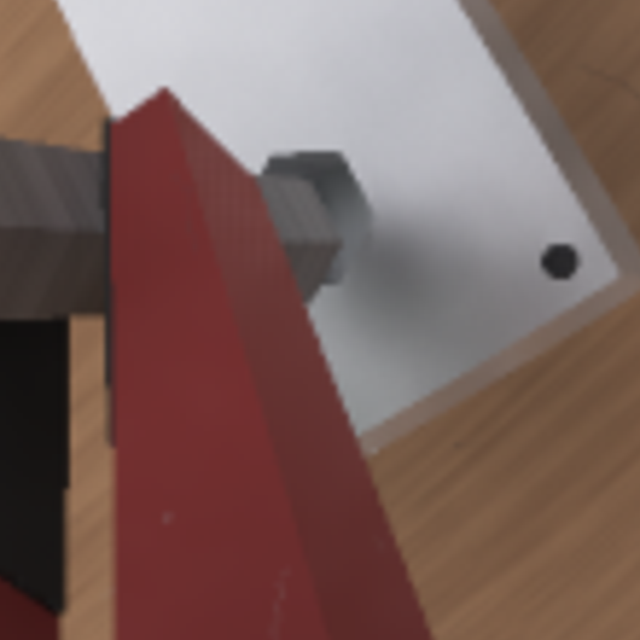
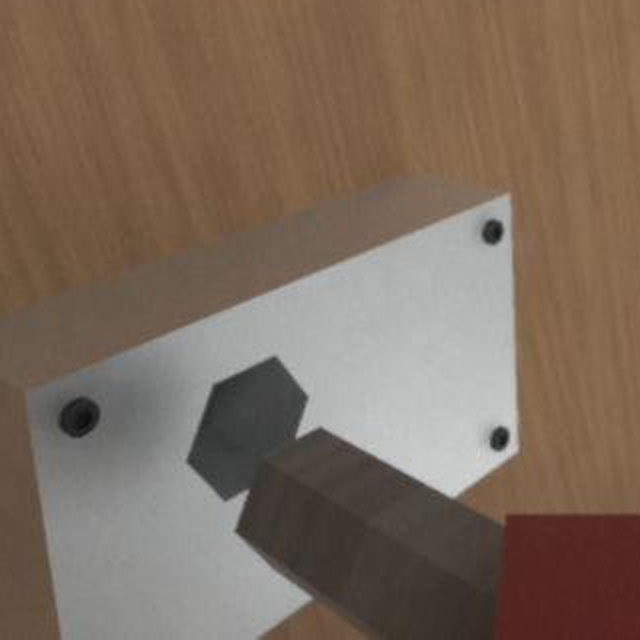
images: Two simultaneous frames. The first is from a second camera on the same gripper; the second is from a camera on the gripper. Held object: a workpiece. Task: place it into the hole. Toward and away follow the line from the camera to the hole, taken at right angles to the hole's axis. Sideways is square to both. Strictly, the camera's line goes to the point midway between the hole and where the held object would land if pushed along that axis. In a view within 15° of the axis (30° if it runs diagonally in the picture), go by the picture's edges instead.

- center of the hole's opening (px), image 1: [304, 218]
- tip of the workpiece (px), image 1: [276, 244]
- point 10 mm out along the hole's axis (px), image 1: [272, 213]
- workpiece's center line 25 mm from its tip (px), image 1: [181, 240]
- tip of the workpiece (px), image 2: [295, 496]
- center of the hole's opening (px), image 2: [250, 427]
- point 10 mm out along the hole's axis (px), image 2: [297, 451]
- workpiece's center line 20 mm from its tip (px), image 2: [404, 564]
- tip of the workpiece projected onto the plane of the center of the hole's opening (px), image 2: [216, 452]
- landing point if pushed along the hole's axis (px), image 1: [329, 250]

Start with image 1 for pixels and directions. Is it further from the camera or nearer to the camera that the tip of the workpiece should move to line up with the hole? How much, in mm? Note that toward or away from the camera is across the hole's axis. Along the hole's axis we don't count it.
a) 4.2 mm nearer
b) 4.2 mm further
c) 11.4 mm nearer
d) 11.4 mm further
b

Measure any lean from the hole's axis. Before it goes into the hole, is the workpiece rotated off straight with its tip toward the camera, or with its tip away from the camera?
It's rotated with its tip away from the camera.

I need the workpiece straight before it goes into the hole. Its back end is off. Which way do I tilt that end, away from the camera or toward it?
Away from the camera.

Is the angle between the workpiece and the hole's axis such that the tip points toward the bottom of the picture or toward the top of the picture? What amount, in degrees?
up, 2.1°

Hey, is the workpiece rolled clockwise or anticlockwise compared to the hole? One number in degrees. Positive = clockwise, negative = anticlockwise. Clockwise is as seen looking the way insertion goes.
0.0

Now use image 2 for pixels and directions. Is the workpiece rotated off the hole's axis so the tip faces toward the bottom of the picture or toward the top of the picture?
up

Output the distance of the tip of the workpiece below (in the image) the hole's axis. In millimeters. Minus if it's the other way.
4.7

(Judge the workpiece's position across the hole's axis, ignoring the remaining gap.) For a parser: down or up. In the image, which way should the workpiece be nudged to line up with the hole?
up
